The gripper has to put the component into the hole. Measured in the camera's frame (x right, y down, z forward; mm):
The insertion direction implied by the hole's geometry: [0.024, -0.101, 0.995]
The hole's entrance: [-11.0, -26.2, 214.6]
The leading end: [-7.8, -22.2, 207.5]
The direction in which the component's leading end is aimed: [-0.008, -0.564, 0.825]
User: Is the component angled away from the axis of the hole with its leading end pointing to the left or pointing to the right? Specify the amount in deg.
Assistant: 2 degrees left

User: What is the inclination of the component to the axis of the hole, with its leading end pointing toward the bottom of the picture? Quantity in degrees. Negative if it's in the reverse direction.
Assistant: -29

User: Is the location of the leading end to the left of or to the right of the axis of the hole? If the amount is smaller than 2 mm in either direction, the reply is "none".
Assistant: Right

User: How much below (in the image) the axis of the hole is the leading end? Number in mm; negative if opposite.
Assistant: 3.2
